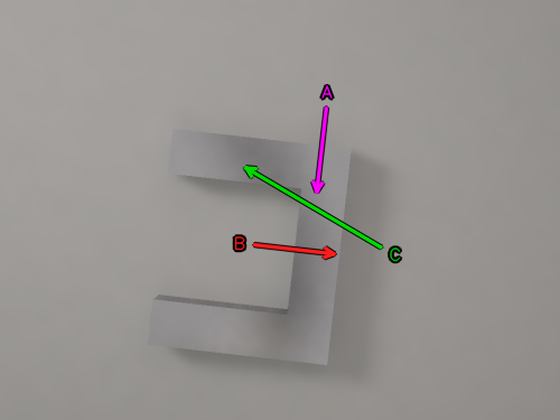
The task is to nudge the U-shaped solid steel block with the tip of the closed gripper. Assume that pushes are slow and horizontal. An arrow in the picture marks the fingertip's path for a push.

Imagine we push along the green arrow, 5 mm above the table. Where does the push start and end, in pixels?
From (380, 247) to (246, 168)

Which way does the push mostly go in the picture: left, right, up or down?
left

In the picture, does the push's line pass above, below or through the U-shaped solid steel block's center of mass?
Above it

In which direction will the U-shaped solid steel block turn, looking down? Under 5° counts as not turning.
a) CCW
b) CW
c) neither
a
